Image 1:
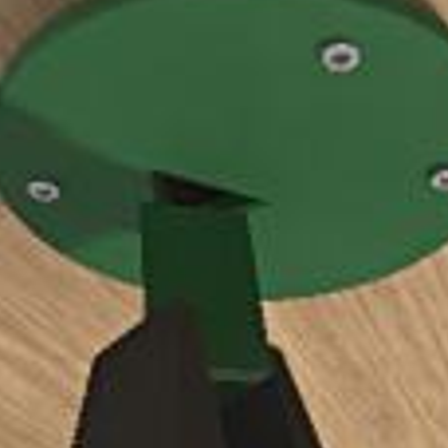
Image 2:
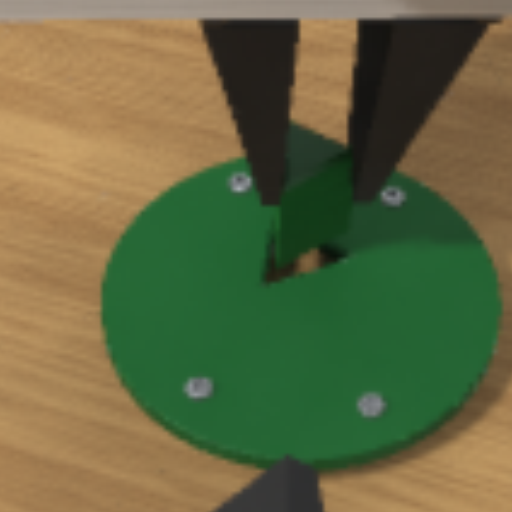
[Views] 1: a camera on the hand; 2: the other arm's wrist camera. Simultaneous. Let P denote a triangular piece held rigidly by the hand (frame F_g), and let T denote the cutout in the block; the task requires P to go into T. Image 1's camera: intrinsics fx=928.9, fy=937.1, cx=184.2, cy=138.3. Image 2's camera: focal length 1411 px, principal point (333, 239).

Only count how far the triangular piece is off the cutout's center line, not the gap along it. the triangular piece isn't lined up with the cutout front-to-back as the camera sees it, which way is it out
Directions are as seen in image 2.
back, away from the camera
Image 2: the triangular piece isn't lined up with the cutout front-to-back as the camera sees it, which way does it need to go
forward, toward the camera
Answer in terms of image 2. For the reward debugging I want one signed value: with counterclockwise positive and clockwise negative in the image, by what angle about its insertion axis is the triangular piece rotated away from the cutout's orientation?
10°
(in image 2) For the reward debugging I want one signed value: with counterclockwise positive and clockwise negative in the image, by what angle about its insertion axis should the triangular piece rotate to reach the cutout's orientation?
-10°
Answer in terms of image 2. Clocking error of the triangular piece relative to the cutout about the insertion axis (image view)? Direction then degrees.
CCW 10 deg
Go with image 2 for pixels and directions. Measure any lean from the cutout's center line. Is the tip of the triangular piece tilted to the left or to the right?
The tip is tilted to the left.
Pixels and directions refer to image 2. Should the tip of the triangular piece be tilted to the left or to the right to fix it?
The tip should be tilted to the right.
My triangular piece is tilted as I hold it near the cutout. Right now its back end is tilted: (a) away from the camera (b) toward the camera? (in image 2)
b
